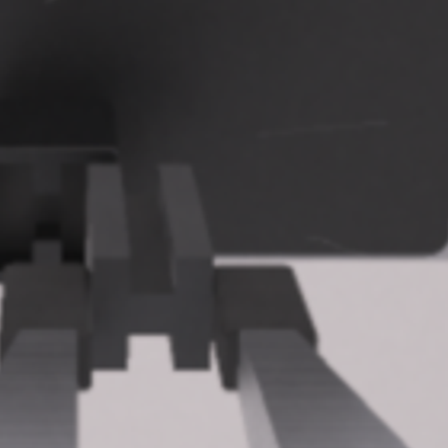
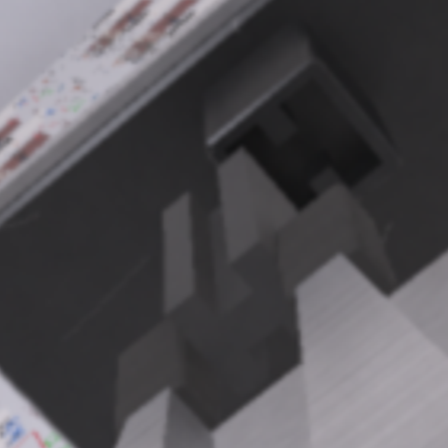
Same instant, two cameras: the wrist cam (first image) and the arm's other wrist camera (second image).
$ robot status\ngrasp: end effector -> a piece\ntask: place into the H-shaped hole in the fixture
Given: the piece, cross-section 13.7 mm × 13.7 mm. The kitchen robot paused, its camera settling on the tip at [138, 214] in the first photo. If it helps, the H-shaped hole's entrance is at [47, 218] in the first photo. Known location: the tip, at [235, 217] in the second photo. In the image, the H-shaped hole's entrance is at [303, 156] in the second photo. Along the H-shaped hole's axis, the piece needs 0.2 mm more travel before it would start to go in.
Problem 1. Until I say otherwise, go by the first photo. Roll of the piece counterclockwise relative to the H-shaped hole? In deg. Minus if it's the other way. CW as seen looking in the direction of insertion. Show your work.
Across its tip, its midline runs from [87, 214] to [189, 214]
Matched to the H-shaped hole, that would run from [87, 214] to [189, 214]
So it's rolled about 0°
Answer: 0

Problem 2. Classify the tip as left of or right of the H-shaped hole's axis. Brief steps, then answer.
Tip at [138, 214], H-shaped hole at [47, 218]
Gap along the axis ≈ 0.2 mm
Pushed straight in, it lands at [138, 213]
Its miss has a component of 91.1 px right
Scale that way ≈ 7.46 px/mm
Offset = 91.1 / 7.46 = 12.2 mm
Answer: right
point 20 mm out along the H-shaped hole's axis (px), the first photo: [45, 267]
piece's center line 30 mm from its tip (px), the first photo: [148, 290]
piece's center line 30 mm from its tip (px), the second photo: [246, 296]
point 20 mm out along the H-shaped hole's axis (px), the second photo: [317, 202]
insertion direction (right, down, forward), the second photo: [0.00, -0.37, 0.93]
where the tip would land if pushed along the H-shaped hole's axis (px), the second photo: [235, 216]

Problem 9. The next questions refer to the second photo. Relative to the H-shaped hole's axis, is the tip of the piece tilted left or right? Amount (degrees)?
0°
